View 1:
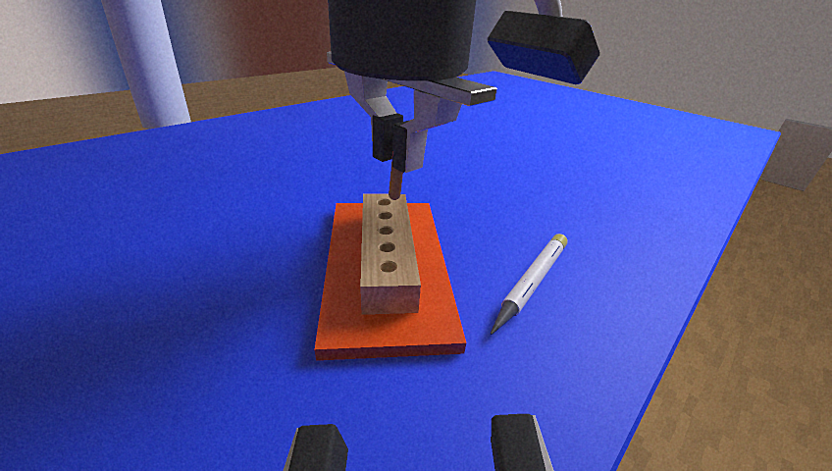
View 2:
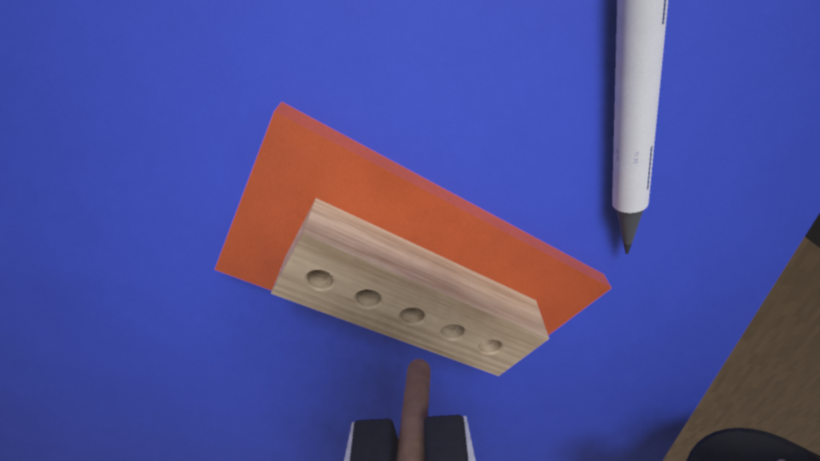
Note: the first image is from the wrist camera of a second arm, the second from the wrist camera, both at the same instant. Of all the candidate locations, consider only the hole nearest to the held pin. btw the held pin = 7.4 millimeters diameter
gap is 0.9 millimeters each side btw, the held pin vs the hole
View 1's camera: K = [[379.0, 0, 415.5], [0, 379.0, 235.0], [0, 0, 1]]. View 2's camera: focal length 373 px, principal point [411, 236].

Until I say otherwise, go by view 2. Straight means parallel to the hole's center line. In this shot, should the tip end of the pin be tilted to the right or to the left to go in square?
It should be tilted to the left.

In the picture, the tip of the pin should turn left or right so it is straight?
left

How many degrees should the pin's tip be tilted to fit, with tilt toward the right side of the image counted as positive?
-5.2°

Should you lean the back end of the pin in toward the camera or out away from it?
away

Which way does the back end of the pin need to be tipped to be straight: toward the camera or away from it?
The back end needs to be tipped away from the camera.

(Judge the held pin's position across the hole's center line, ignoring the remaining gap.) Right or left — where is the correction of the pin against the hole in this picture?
Left

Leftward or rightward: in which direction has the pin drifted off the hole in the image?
Rightward

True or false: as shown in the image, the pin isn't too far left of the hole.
True

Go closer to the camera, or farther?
Farther.

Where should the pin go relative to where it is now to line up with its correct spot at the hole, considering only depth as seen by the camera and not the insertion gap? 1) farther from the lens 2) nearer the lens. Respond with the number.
1

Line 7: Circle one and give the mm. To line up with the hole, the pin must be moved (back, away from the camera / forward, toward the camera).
Back, away from the camera, 4.2 mm
